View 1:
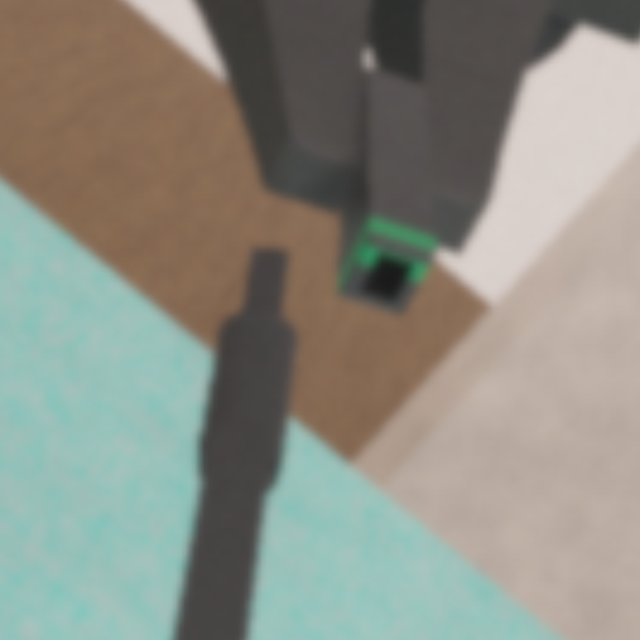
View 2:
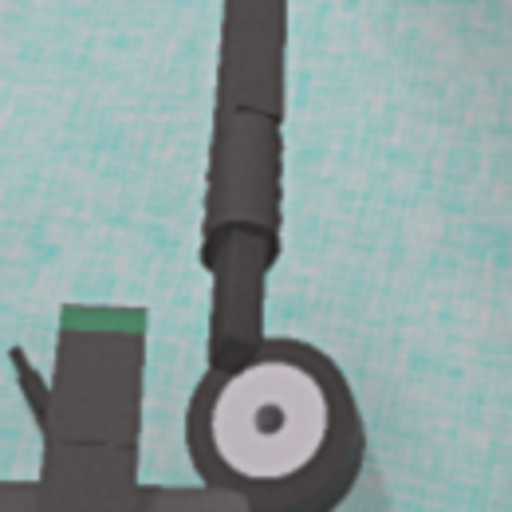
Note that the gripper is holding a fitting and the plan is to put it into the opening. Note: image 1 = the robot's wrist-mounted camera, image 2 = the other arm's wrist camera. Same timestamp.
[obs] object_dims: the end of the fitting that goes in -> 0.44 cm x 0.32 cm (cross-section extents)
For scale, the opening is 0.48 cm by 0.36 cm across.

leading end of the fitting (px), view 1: [269, 265]
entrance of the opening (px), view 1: [387, 278]
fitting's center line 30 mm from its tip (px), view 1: [229, 526]
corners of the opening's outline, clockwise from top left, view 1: [378, 251], [416, 263], [395, 304], [357, 292]
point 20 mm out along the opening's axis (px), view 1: [392, 444]
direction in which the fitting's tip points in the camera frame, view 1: [0.02, -0.58, 0.82]
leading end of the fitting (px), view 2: [234, 357]
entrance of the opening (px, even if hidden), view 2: [103, 334]
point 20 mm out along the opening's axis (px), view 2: [120, 146]
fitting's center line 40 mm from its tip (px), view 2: [252, 31]
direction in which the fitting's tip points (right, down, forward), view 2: [-0.02, 0.59, -0.81]
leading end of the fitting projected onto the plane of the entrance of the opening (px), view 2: [234, 360]
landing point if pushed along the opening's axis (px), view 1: [269, 264]
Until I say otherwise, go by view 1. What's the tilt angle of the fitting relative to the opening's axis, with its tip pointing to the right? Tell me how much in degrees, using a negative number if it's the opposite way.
2.9
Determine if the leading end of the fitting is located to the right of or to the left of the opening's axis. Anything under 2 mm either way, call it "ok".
left
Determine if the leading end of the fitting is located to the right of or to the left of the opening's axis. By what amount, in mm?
left, 10.1 mm
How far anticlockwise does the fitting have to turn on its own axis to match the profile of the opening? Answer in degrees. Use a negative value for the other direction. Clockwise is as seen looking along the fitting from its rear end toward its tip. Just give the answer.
-16.3
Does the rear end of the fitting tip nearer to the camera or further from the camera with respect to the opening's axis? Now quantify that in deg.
nearer, 1.2°
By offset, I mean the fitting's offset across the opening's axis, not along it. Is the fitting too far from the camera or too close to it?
Too close to the camera, by 1.3 mm.
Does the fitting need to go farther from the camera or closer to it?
Farther from the camera, by 1.3 mm.
